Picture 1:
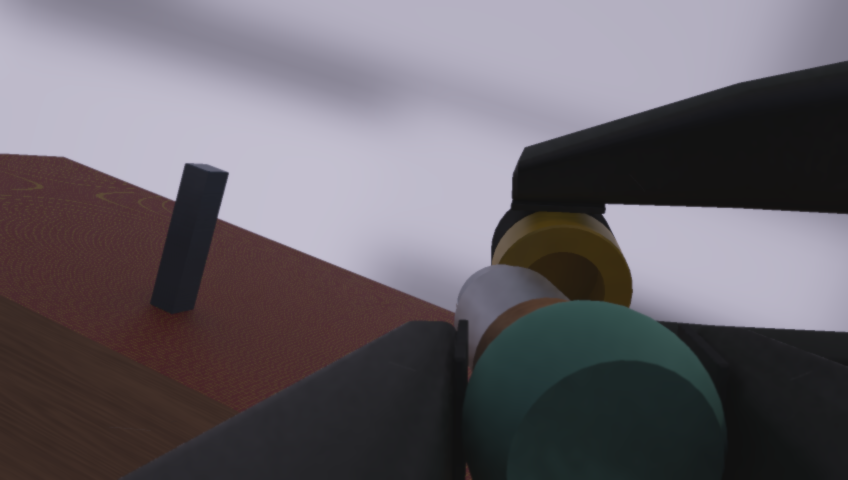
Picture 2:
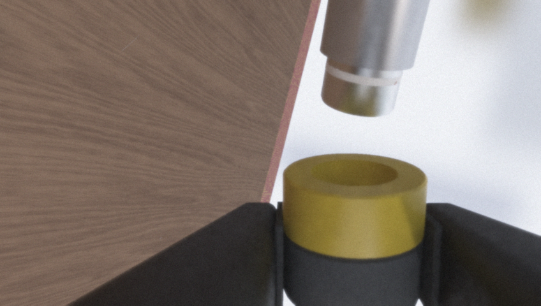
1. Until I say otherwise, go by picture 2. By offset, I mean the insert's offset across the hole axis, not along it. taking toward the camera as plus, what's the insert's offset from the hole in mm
-12 mm
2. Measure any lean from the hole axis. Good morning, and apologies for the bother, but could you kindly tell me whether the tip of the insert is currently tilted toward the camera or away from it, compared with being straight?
Away
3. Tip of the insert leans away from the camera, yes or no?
Yes
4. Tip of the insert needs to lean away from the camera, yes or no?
No
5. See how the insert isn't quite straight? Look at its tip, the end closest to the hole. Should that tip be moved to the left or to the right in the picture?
Right
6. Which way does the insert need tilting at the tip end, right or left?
Right
